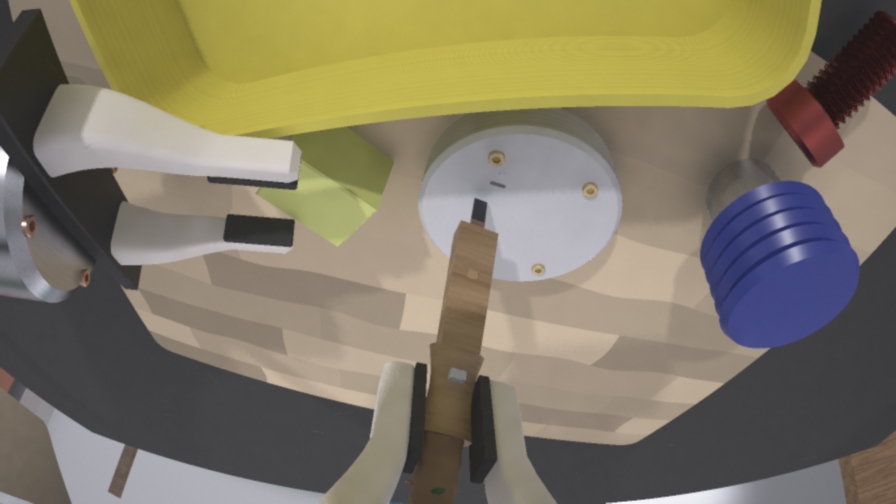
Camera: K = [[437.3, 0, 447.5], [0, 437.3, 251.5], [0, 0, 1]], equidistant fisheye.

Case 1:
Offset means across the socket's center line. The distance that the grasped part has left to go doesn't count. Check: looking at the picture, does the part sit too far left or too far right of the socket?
Too far left
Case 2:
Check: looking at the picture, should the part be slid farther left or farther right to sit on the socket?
Farther right
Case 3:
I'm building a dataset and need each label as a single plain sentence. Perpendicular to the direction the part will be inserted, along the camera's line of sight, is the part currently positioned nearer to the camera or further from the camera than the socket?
It is positioned further from the camera.
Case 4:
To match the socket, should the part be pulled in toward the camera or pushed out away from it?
Pulled in
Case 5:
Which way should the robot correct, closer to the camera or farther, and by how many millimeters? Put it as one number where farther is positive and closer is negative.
-5.0 mm
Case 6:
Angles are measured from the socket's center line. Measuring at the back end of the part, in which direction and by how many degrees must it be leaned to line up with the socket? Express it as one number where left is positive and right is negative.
-1.8°
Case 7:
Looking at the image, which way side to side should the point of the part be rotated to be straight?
Left
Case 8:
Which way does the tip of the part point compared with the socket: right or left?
Right
